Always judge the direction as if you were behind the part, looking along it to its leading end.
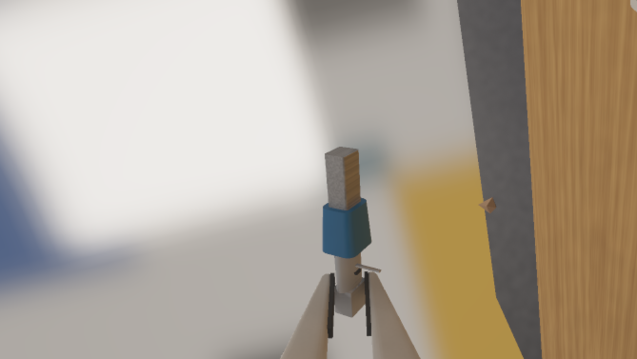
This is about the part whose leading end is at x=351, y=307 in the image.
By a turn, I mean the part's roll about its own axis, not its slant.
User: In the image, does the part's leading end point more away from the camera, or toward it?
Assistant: away

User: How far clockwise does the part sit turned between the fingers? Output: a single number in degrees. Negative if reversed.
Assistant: +31
